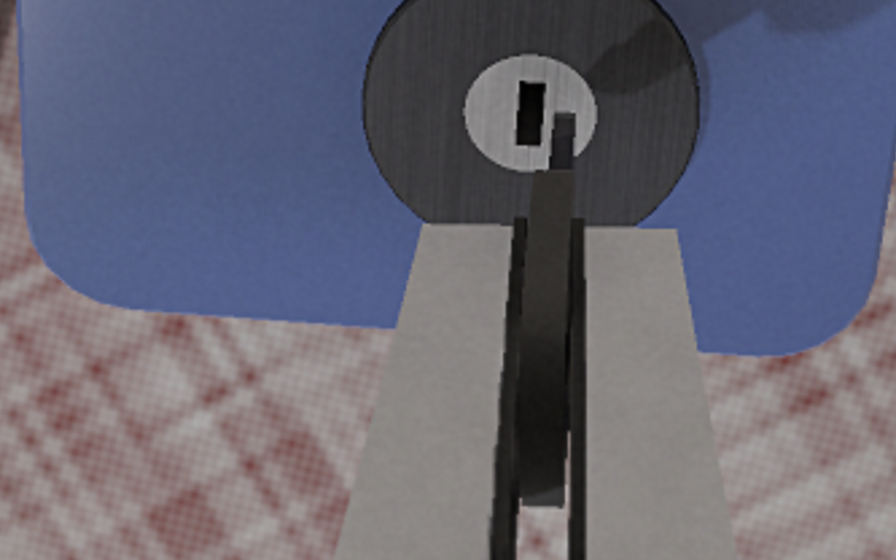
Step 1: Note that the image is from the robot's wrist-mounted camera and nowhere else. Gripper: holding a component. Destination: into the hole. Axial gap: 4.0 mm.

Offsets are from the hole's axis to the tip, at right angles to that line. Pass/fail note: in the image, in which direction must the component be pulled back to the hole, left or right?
Left
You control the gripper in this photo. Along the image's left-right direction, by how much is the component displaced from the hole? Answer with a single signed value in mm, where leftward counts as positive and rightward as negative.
-3 mm
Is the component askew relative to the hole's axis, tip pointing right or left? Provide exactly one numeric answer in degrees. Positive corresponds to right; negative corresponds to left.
2
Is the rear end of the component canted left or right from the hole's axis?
Left
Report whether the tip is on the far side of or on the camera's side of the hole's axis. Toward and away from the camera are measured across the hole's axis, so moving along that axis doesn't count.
Camera's side
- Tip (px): [564, 121]
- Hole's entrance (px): [530, 113]
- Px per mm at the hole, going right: 10.8
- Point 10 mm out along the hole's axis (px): [526, 174]
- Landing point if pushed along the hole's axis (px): [565, 98]
